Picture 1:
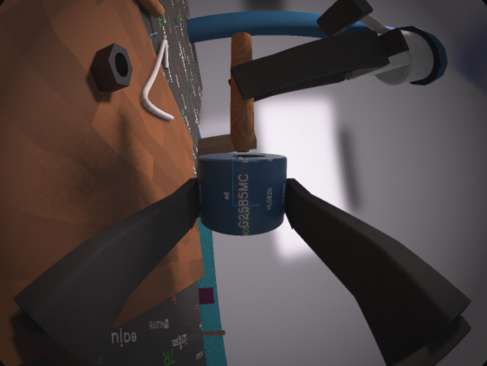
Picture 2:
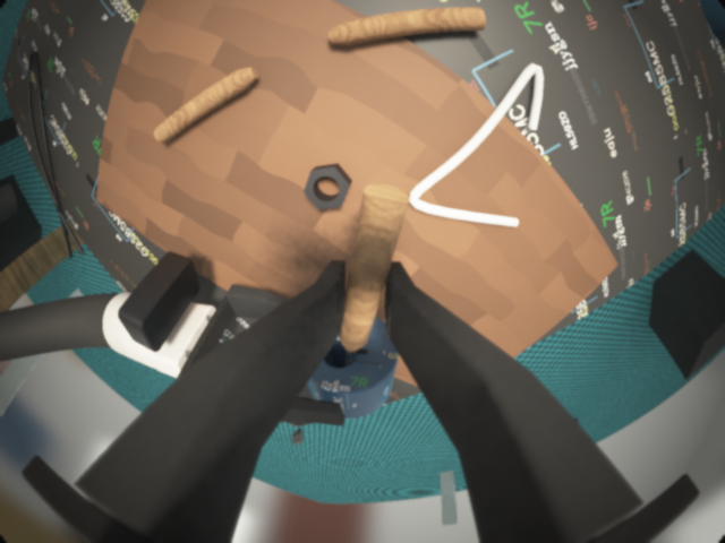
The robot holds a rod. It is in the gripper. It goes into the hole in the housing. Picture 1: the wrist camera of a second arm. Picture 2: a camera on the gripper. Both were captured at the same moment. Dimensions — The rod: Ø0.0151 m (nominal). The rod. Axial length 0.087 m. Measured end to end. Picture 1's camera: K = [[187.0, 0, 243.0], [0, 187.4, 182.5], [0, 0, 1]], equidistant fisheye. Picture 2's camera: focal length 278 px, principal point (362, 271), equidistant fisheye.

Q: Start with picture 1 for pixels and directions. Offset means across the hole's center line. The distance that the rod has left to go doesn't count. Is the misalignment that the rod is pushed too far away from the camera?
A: Yes
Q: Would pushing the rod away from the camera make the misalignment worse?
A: Yes
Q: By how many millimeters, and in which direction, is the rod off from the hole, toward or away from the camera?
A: 5.7 mm away from the camera
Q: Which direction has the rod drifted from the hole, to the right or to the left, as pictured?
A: It has drifted to the left.
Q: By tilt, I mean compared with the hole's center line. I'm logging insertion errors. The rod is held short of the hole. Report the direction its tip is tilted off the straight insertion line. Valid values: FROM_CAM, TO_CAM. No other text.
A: TO_CAM
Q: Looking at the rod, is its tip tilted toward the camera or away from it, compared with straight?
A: toward
